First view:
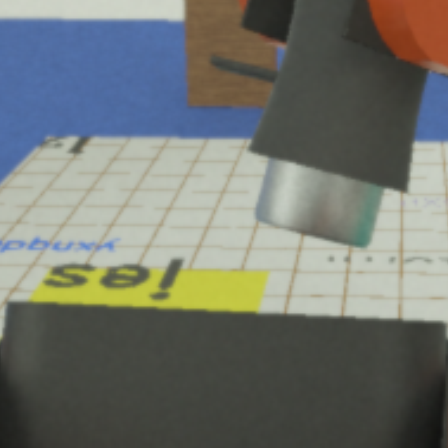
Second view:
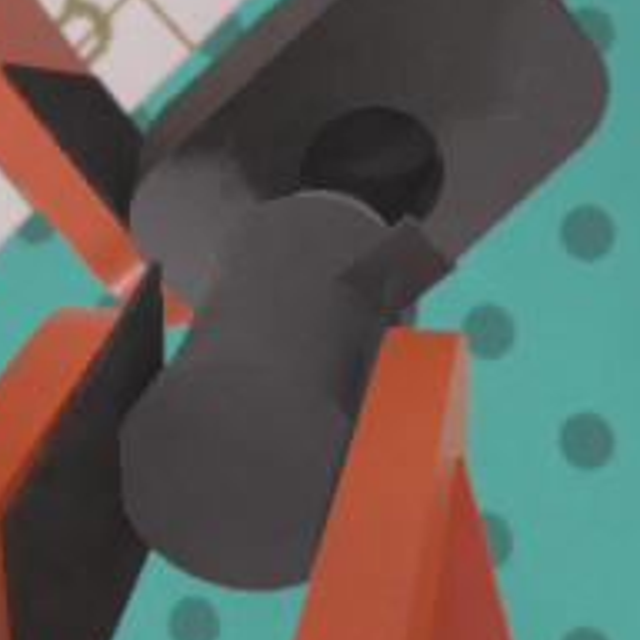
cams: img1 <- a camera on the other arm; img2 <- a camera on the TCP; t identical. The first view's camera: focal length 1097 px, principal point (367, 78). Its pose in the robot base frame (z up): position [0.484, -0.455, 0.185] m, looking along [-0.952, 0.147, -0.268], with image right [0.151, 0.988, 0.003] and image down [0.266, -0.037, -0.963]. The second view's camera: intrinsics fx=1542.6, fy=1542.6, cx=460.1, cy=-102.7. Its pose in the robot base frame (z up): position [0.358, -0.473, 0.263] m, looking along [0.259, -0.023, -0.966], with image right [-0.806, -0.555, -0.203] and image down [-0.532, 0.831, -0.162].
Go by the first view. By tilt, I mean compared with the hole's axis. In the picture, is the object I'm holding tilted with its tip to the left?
Yes
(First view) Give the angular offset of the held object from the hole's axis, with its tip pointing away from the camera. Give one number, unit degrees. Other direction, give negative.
8
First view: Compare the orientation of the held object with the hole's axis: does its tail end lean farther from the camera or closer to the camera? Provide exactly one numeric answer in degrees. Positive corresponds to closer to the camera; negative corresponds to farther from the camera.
8
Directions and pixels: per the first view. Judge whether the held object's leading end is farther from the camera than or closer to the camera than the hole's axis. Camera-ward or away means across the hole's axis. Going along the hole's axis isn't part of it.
Closer
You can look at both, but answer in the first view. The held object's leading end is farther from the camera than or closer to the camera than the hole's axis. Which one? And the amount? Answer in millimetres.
Closer, 1 mm
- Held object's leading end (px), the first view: (311, 233)
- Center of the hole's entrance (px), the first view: (251, 312)
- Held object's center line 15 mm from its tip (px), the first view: (349, 88)
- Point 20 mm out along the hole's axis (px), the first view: (264, 114)
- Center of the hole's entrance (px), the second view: (373, 175)
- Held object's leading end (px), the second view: (326, 254)
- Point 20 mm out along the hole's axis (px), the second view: (393, 278)
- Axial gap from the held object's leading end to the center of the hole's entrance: 8 mm
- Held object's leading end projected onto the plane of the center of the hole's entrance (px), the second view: (321, 215)
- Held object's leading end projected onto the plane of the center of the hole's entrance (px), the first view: (306, 315)
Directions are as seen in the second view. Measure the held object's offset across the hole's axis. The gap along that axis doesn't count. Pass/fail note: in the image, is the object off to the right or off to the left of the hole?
Off to the left
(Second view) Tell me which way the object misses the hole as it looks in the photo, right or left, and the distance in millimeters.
Left, 5 millimeters
